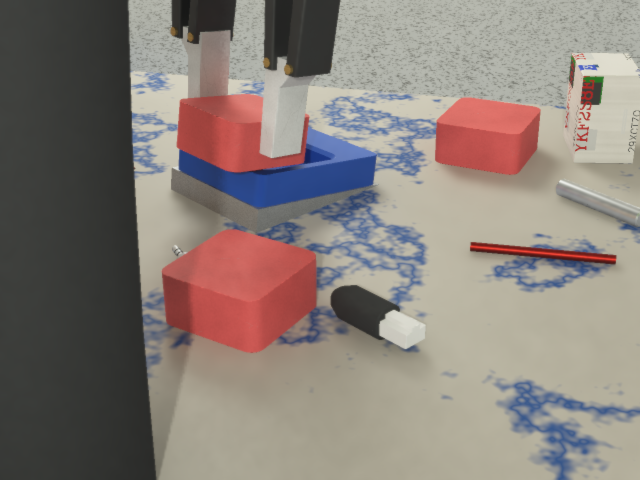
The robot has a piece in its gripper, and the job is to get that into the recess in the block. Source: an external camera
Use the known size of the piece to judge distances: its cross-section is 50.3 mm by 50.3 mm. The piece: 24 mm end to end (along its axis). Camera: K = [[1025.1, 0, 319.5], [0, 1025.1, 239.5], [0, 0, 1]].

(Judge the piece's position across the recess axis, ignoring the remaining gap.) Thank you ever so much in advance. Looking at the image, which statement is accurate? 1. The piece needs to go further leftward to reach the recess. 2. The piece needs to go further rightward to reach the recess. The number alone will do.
2
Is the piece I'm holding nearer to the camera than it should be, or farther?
It's nearer than it should be.
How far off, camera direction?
22.5 mm too close to the camera.
